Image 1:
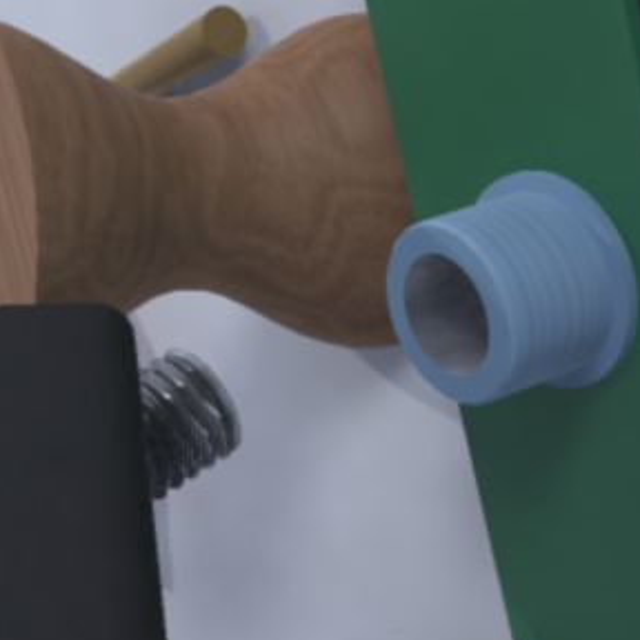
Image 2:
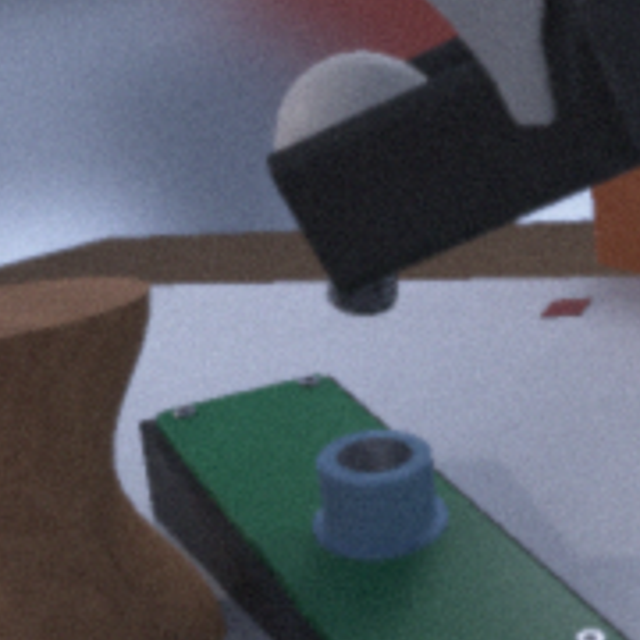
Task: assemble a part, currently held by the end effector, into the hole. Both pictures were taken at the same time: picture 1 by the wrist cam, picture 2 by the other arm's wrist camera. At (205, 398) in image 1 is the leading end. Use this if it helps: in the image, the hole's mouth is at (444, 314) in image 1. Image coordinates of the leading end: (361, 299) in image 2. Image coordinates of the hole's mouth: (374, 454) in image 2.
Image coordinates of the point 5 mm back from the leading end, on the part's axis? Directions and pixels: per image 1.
(164, 424)
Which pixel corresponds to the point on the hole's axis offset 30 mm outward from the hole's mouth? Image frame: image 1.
(198, 399)
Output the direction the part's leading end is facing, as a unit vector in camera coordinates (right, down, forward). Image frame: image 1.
[0.82, -0.48, 0.32]
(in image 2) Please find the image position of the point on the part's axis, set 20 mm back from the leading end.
(365, 189)
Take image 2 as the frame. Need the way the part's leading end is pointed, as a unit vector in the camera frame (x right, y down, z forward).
[-0.16, 0.79, 0.59]
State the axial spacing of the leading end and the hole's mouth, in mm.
29
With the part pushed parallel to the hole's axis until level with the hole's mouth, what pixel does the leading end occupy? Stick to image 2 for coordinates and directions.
(376, 454)
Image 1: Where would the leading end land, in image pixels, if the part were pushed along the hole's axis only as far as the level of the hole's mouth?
(446, 315)
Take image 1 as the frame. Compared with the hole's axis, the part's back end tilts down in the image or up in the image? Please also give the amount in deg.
12° down
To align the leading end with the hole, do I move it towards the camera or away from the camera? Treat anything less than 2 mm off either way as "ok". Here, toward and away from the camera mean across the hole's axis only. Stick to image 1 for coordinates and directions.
ok
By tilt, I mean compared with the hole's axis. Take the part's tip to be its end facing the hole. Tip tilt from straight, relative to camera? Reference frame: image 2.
11° away from the camera.
